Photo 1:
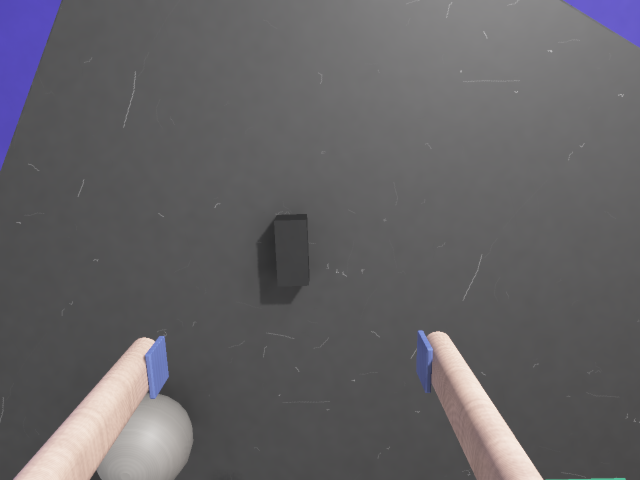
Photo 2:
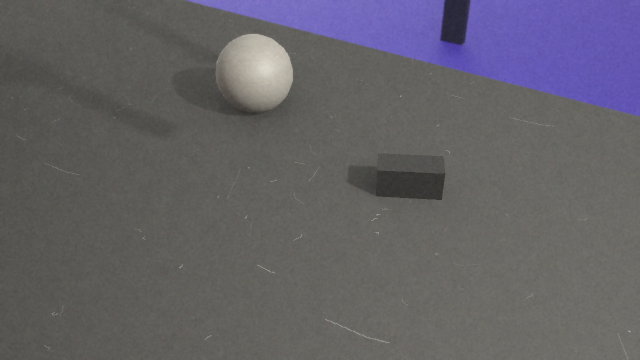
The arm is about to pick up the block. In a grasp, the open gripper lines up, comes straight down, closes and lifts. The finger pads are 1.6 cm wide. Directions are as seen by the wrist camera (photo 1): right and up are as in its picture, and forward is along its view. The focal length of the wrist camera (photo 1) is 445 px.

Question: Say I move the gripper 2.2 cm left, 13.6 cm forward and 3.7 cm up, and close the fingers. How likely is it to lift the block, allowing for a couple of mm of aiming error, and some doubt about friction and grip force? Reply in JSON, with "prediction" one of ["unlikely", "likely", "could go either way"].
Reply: {"prediction": "likely"}

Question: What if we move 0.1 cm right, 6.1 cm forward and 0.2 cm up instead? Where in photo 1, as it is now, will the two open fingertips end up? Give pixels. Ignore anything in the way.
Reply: (212, 319) and (391, 316)

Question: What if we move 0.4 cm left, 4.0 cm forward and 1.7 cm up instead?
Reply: (190, 294) and (388, 290)

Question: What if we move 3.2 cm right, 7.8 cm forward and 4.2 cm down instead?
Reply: (278, 397) and (445, 393)

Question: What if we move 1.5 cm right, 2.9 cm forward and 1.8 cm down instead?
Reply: (227, 380) and (438, 376)
